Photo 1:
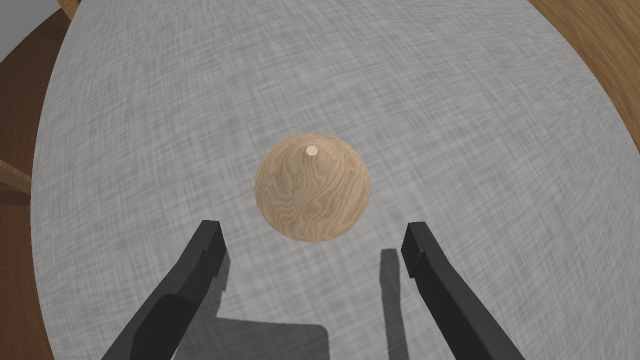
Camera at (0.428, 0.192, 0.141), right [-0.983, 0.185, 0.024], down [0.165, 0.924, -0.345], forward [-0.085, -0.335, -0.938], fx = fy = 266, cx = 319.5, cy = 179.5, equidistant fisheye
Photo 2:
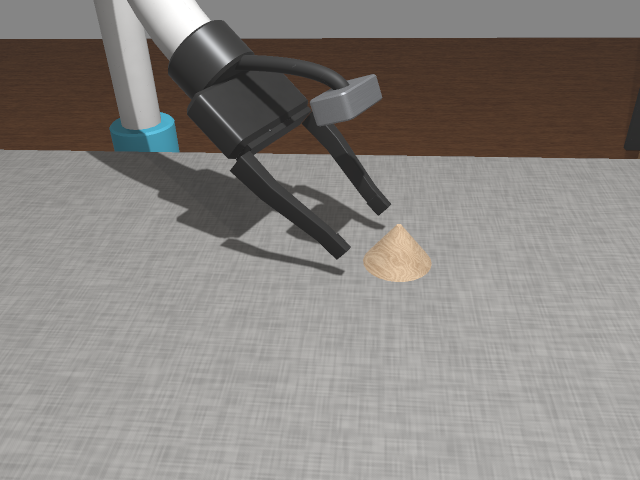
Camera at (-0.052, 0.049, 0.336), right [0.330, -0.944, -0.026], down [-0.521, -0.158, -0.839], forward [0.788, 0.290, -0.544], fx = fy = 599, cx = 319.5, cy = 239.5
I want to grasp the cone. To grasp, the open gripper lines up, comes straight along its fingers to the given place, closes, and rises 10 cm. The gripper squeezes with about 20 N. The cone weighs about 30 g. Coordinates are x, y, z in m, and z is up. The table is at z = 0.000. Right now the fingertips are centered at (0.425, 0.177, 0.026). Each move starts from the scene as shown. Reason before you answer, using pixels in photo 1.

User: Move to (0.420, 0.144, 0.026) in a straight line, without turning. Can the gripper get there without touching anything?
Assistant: Path of the gripper's tip: (313, 238) to (311, 166)
Height above the table: 0.026 m to 0.026 m
Nothing is in the way.
Answer: Yes.

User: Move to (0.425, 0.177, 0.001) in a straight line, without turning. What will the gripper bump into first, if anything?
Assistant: Path of the gripper's tip: (313, 238) to (313, 244)
Height above the table: 0.026 m to 0.001 m
After 0.020 m, a finger hits the table at (393, 253).
Answer: The table

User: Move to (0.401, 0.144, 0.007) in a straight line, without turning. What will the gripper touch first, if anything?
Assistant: Path of the gripper's tip: (313, 238) to (346, 175)
Height above the table: 0.026 m to 0.007 m
After 0.034 m, a finger hits the cone at (262, 199).
Answer: The cone
